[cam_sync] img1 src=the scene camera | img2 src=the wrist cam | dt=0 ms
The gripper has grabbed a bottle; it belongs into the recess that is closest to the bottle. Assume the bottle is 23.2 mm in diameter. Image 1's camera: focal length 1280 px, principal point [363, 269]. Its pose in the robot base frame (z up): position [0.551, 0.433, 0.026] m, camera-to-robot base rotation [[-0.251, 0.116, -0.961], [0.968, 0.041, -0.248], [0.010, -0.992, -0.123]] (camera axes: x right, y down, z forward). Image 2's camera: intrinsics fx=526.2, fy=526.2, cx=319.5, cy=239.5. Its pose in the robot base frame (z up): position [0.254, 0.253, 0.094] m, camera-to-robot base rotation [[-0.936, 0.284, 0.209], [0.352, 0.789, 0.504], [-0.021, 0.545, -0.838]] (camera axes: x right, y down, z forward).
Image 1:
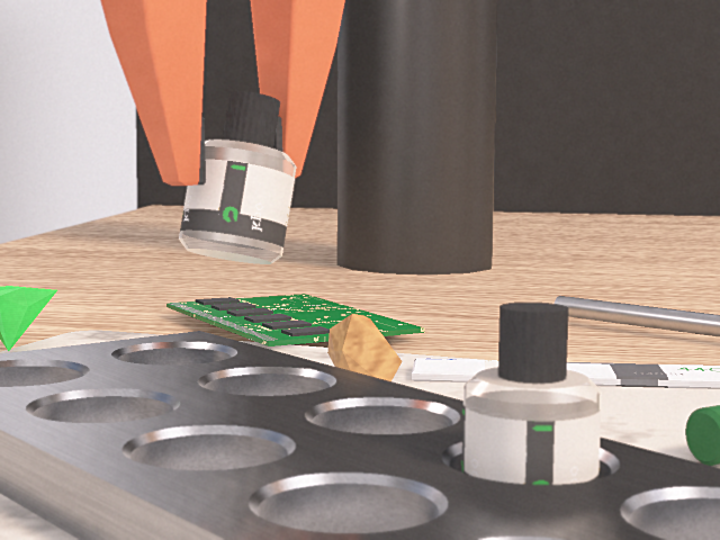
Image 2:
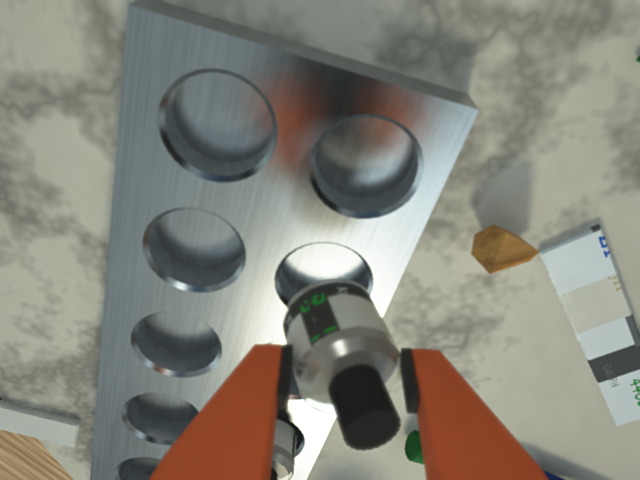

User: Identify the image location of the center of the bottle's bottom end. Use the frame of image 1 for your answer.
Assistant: [229, 256]

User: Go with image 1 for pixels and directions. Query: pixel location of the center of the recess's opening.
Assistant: [267, 380]

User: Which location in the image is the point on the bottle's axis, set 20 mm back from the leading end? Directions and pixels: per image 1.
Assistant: [243, 168]

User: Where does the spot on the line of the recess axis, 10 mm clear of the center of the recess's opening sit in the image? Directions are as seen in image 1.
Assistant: [267, 335]

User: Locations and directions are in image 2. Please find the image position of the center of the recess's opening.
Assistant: [324, 283]

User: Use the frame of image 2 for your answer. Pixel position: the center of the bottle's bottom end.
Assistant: [326, 311]

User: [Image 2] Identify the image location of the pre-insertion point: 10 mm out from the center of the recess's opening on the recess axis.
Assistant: [323, 305]

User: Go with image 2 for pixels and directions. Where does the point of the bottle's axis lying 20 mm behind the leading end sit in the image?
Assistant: [348, 369]

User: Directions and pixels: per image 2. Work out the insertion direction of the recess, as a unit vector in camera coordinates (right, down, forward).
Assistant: [0.02, -0.55, 0.84]

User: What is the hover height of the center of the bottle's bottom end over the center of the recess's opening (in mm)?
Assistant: 26

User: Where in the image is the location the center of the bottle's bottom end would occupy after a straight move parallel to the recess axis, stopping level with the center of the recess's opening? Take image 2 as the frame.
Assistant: [327, 251]

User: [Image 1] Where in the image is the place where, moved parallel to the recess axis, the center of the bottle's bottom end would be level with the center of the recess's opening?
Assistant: [229, 373]

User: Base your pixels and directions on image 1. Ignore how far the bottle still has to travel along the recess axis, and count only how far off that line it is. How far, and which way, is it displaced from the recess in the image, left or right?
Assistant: 8 mm left

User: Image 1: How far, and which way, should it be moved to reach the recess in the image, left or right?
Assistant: 8 mm right

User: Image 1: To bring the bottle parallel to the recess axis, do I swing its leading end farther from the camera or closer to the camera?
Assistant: farther

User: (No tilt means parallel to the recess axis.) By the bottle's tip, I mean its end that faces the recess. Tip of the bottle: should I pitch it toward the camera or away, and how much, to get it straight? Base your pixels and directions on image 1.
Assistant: Away, 11.9°

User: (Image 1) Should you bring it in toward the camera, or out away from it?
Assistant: In toward the camera

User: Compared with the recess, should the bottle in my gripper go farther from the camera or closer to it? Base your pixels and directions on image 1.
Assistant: It should go closer to the camera.

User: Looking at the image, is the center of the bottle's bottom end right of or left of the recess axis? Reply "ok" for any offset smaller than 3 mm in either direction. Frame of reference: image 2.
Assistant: ok

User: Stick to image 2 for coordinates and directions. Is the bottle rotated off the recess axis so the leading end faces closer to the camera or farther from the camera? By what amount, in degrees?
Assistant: 0.7 degrees farther
